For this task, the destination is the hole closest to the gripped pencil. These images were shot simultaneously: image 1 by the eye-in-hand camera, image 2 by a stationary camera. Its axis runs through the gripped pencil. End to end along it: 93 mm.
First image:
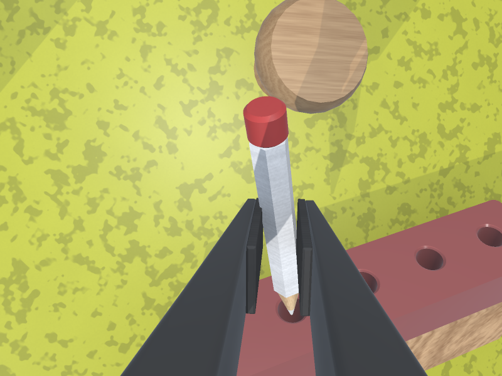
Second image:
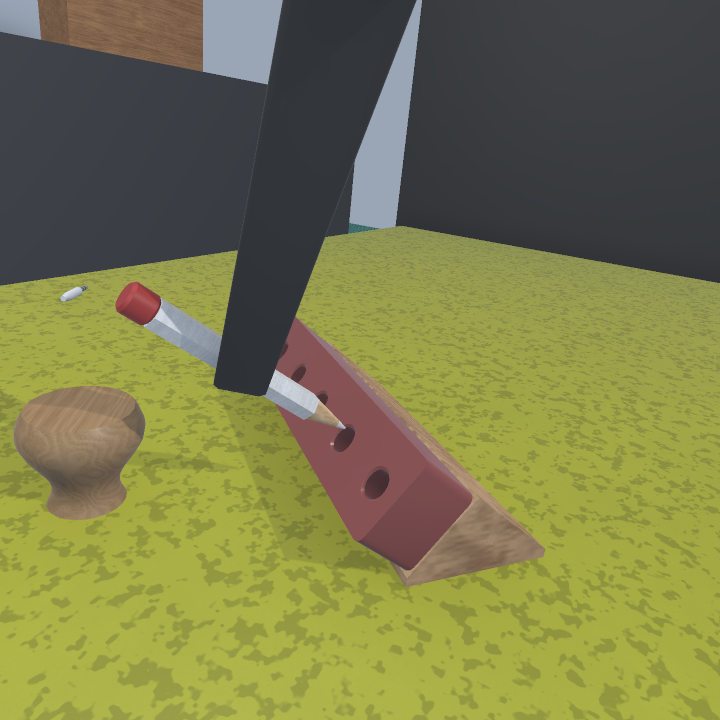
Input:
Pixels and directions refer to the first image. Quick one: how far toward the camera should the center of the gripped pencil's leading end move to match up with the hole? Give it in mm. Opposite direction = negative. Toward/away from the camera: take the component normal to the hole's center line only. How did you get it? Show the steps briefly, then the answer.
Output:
The first image: leading end at x=291, y=313, hole at x=292, y=308
The second image: leading end at x=344, y=428, hole at x=342, y=438
Let g be the gap along the axis, d the offset away from the first image's camera, and s the offset to the right in the first image
s ≈ 0.0 mm
In the first image it looks -1.9 mm out along the axis: 0.51 g + 0.86 d = -1.9
In the second image it looks 1.7 mm out along the axis: 0.82 g + 0.36 d + 0.44 s = 1.7
Solving: g = 4.1 mm, d = -4.6 mm
=> -4.6

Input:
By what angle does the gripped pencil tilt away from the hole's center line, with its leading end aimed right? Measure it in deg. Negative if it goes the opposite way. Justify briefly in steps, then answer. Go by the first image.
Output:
Leading end at x=291, y=313
50 mm back along its center line: x=279, y=226
If it were straight, that would be at x=297, y=227
The difference has a component of 17.3 px left
At about 3.37 px/mm, that's 17.3 / 3.37 = 5.1 mm
Its tail end leans asin(5.1 / 50) = 6° that way, so its leading end points right
=> 6

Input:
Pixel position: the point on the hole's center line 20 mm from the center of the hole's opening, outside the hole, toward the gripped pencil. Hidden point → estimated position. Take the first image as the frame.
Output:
x=293, y=279

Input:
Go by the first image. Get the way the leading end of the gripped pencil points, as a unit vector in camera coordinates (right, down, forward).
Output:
[0.13, 0.71, 0.69]

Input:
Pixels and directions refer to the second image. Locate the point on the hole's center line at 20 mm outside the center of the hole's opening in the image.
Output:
x=306, y=412

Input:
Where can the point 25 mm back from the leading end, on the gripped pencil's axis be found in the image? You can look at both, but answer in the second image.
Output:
x=296, y=399

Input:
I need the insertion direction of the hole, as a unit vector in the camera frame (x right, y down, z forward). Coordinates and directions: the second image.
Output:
[0.66, 0.55, 0.52]

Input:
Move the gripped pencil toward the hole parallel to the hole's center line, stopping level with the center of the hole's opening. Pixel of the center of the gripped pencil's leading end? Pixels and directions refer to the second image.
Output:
x=351, y=433

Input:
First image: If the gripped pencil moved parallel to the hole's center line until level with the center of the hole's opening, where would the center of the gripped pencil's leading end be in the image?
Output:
x=291, y=319
